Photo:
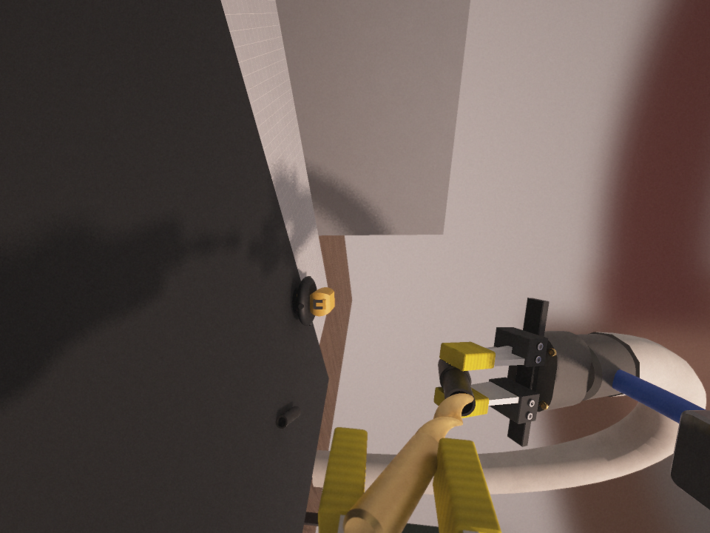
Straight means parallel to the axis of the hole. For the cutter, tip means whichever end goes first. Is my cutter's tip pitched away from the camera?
Yes.
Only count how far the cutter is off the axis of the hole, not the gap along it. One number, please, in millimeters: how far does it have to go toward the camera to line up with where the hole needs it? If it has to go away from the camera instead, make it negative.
-8.2 mm
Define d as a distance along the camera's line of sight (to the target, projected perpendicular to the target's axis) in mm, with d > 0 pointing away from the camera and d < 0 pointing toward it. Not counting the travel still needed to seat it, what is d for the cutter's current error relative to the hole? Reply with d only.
-8.2
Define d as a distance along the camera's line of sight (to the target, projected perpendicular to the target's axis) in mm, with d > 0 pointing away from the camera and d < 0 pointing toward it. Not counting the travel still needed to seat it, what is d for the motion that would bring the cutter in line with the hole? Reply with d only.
8.2
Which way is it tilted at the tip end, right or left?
right
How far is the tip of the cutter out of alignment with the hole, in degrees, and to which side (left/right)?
17 degrees, right
